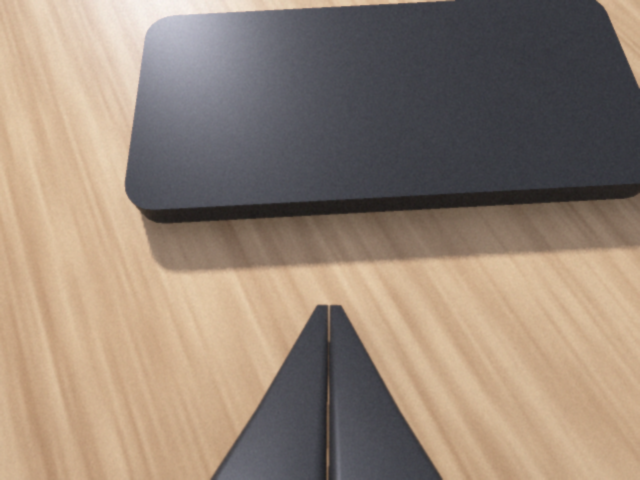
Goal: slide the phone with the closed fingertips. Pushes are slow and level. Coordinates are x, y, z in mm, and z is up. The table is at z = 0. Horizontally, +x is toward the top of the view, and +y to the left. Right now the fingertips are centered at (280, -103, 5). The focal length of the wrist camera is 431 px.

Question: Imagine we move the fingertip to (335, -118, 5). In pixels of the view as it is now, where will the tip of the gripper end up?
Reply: (377, 127)

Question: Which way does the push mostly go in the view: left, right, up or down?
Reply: up

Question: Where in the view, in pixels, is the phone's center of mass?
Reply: (383, 100)

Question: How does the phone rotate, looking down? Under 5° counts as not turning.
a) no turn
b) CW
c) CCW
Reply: a

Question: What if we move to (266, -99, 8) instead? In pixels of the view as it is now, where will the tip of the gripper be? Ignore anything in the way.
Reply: (309, 374)

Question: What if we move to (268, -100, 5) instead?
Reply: (316, 363)
